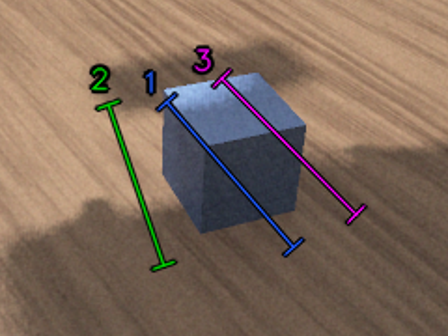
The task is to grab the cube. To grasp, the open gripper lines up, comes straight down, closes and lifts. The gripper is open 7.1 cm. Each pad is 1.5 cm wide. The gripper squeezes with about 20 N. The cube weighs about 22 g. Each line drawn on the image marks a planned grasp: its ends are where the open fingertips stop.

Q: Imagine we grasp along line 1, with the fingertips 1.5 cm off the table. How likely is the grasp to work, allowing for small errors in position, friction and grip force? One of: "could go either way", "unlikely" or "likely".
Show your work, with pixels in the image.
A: Open fingertips: [166, 102] and [293, 247]
Way in: clear.
The fingers overlap it by 1.3 cm from their tips.
Width at the pads: 2.9 cm
Once gripped, the pads press on it head-on.
Weight: about 22 g
Center of mass: [229, 150], 0.6 cm horizontally from the middle of where it's gripped
The pads can hold that.
Answer: likely
